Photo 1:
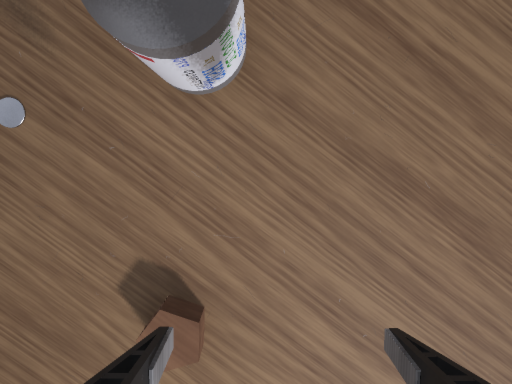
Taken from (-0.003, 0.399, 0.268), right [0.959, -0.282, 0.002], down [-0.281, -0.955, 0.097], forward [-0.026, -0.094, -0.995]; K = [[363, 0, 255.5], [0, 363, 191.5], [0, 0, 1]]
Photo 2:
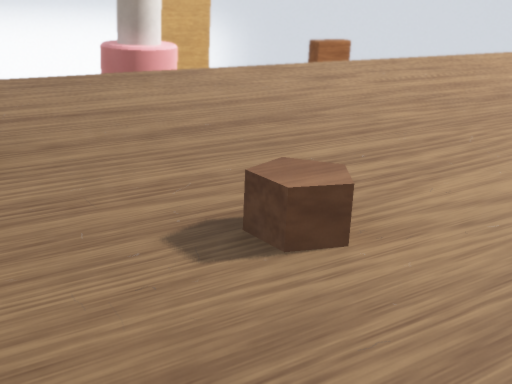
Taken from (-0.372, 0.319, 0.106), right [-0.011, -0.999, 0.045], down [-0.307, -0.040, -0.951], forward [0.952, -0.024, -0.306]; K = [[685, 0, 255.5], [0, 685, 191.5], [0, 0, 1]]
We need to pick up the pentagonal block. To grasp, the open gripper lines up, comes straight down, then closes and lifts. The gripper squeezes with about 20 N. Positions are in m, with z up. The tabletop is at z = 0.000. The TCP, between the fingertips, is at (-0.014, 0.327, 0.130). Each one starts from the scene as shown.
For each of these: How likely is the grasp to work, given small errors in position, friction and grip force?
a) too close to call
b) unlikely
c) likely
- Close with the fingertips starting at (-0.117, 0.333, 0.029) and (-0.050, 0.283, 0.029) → b
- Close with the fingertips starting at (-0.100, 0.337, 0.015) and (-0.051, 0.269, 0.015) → b
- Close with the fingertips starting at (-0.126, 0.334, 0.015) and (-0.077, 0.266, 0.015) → c
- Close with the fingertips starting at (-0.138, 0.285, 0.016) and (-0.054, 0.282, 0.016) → c
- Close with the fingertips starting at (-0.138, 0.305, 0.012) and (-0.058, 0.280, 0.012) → c
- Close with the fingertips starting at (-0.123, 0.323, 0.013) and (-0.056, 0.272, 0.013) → c
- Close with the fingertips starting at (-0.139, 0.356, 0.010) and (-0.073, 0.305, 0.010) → b
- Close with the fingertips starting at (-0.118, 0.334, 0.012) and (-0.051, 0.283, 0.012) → c
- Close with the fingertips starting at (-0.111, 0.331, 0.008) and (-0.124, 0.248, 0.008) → b
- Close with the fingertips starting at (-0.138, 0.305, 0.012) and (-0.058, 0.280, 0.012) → c
